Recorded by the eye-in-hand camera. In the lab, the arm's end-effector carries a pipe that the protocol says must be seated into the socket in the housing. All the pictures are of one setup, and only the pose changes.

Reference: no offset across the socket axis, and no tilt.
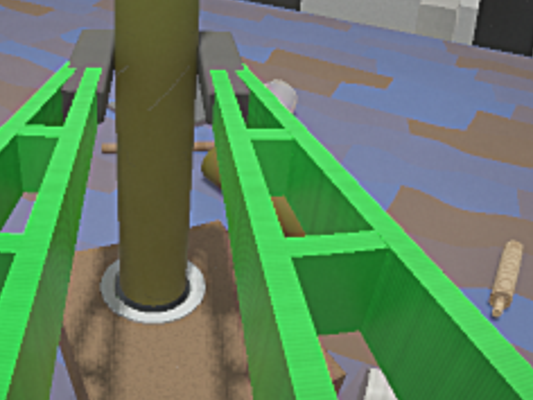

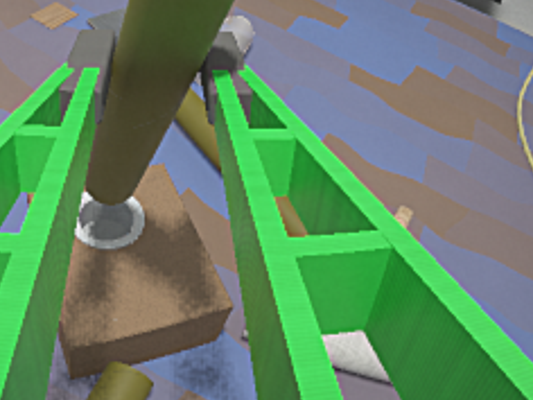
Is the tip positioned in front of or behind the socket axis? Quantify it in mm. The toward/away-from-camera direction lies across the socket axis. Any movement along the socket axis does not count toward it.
in front, 6.1 mm
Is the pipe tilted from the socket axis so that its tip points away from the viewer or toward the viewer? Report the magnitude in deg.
away, 19°
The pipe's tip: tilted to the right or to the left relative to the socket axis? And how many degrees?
left, 6°
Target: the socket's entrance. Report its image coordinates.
(106, 216)
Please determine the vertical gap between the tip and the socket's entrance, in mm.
31.4 mm

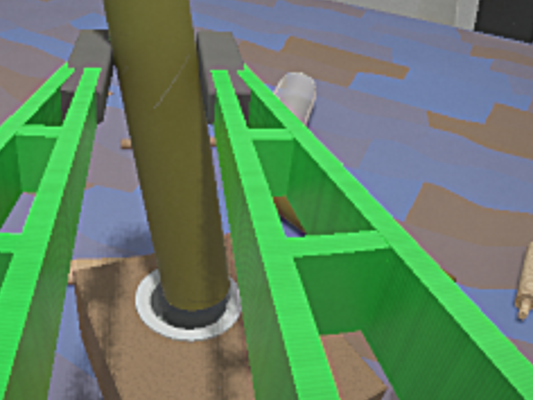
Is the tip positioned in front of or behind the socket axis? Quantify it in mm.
behind, 2.5 mm
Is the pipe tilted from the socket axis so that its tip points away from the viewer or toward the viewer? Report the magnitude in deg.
toward, 4°
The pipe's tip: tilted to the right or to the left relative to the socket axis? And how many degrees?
right, 11°
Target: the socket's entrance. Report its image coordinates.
(189, 298)
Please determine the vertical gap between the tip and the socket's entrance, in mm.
2.4 mm

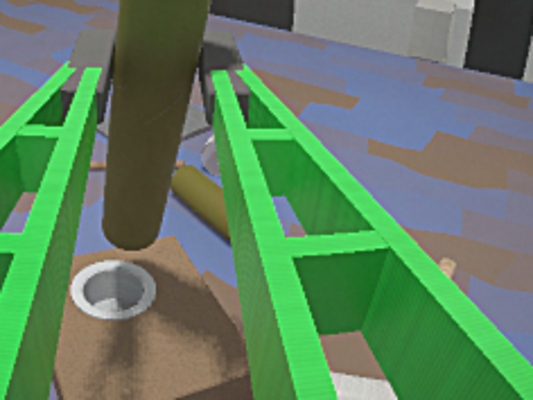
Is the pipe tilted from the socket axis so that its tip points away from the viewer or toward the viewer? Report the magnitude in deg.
away, 21°
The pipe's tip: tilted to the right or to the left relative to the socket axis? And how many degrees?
left, 4°
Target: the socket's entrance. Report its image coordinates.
(113, 288)
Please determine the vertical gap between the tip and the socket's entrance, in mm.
29.9 mm

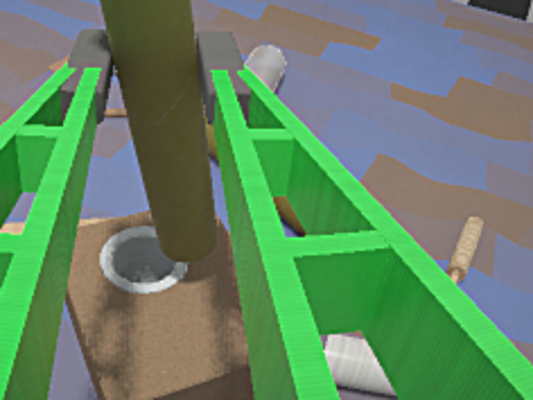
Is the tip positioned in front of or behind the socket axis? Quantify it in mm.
in front, 3.8 mm
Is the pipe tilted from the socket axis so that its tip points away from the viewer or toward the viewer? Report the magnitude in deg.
away, 8°
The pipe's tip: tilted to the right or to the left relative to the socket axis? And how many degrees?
right, 8°
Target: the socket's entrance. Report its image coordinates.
(144, 257)
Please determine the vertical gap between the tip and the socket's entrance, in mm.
15.2 mm

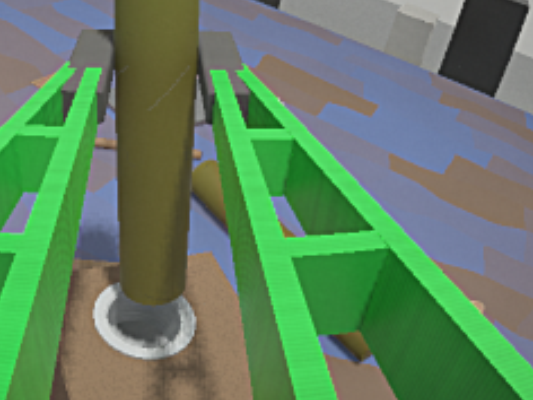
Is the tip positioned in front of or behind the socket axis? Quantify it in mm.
behind, 5.8 mm
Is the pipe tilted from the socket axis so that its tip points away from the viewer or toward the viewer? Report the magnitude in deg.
toward, 2°
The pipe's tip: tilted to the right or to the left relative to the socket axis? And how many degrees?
right, 10°
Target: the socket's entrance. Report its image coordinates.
(145, 316)
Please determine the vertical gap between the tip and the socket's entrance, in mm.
9.7 mm
